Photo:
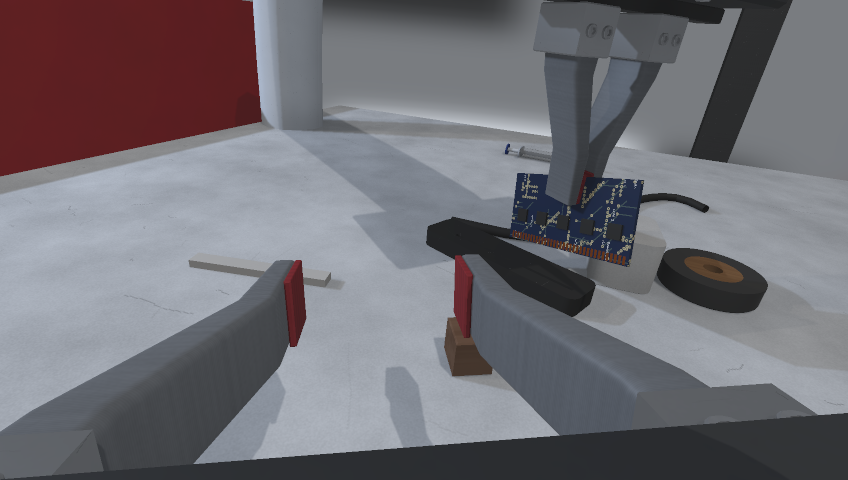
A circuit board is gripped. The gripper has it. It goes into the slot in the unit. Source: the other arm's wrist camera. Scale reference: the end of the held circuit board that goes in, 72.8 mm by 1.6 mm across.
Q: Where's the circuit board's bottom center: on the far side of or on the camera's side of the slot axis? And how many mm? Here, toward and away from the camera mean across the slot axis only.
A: Camera's side, 6 mm

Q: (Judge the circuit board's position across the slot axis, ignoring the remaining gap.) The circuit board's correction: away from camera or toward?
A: Away from the camera.

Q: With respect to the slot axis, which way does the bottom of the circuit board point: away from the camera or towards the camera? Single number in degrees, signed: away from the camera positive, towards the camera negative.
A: -17

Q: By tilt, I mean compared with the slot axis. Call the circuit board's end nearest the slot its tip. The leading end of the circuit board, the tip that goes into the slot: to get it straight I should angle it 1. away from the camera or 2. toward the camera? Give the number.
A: 1

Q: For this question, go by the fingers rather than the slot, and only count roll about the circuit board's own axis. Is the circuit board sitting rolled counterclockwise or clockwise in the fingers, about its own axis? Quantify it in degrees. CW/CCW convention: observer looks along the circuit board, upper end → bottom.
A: Counterclockwise, 1 deg
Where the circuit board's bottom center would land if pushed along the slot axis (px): [554, 274]

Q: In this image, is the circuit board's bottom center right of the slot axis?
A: Yes
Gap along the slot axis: 14 mm

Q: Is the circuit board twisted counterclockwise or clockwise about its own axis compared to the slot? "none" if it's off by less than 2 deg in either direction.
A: Clockwise

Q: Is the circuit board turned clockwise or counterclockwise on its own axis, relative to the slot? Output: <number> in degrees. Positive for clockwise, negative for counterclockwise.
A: 17

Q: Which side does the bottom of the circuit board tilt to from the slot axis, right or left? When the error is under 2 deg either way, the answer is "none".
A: Right

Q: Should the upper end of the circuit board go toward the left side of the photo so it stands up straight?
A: No
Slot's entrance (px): [508, 259]
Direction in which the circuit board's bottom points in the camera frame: [-0.09, 0.98, 0.15]
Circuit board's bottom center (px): [560, 249]
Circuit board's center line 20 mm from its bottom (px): [566, 208]
